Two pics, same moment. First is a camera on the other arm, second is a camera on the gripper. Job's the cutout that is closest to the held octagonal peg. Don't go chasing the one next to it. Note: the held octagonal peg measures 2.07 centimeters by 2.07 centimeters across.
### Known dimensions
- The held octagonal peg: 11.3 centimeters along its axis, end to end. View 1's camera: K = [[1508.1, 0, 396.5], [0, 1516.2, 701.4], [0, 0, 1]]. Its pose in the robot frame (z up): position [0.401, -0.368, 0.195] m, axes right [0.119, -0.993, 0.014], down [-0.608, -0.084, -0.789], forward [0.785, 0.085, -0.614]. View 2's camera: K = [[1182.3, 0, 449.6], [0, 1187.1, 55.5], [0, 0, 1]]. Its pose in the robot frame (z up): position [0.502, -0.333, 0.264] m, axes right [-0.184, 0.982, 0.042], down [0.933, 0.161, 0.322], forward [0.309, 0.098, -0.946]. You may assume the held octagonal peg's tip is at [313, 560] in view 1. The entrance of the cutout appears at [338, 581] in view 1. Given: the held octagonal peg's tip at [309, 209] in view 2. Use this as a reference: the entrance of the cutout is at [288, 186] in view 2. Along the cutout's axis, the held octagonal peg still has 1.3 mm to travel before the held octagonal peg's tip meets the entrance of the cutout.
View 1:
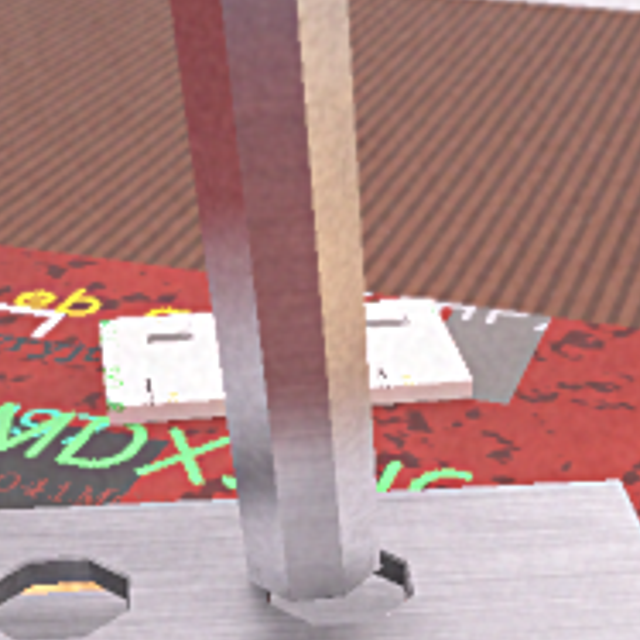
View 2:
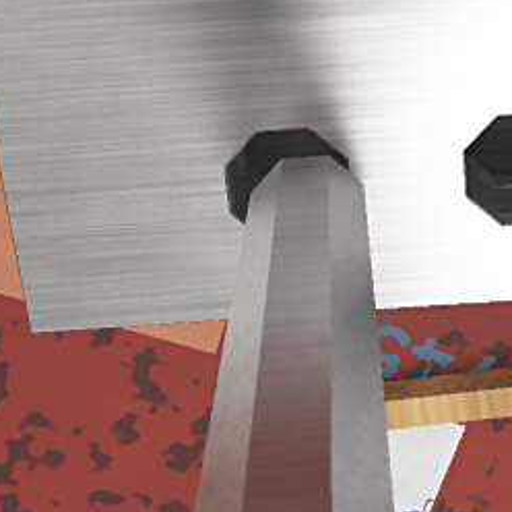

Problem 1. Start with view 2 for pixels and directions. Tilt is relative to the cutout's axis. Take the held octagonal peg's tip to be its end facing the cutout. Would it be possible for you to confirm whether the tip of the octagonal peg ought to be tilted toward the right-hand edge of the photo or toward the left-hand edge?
It ought to be tilted toward the right-hand edge.
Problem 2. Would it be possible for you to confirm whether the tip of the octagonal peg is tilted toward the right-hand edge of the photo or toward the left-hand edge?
It is tilted toward the left-hand edge.
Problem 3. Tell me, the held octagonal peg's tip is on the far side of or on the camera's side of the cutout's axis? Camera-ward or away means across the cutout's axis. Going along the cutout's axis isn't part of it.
far side
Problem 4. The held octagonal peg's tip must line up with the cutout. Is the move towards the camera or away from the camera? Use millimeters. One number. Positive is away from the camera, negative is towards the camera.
-3
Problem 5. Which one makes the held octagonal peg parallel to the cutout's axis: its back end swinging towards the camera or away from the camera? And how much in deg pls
6° away
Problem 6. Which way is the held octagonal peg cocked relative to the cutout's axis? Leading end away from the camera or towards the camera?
away
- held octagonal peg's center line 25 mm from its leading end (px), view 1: [300, 425]
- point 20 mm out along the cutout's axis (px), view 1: [337, 468]
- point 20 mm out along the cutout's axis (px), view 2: [278, 236]
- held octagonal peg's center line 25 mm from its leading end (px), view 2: [307, 263]
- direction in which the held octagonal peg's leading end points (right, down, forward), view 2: [-0.10, -0.23, 0.97]
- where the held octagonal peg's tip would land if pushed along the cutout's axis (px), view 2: [310, 206]
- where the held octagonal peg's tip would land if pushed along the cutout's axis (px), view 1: [313, 567]
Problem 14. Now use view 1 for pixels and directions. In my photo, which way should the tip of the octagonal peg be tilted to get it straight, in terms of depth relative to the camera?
Toward the camera
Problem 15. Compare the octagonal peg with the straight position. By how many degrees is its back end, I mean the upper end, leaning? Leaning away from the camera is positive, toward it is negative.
-6°
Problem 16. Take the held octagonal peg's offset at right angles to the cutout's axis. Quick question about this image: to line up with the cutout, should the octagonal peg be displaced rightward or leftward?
It should be displaced rightward.
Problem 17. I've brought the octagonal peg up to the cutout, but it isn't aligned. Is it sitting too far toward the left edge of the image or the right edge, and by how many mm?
The left edge, 4 mm
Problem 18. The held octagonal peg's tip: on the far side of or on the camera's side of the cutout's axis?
far side
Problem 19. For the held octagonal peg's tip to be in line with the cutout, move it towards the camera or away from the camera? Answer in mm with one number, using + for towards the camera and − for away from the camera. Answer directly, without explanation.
+4
